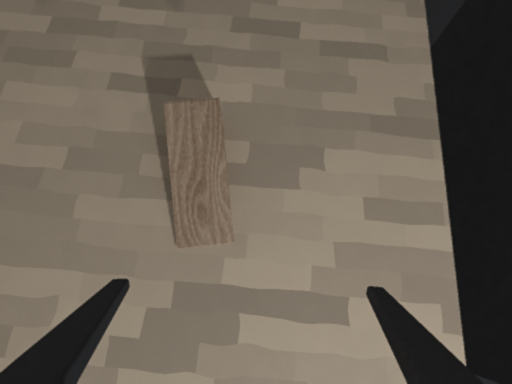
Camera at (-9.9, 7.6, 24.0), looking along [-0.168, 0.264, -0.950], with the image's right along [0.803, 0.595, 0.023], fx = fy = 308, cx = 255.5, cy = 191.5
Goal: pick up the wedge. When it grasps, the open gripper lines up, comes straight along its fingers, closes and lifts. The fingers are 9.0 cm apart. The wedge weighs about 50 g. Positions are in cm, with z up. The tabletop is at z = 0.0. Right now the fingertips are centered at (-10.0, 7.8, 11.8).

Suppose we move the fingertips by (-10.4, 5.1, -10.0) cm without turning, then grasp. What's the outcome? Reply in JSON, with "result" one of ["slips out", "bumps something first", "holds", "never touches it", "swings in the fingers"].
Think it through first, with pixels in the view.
Open fingertips: (125, 150) and (239, 154)
Their height above the table: 1.8 cm
Way in: clear.
The fingers overlap it by 0.6 cm from their tips.
Width at the pads: 4.4 cm
Once gripped, the pads press on it about 5° from head-on.
Weight: about 50 g
Center of mass: (198, 157)
The pads can hold that.
Answer: {"result": "holds"}
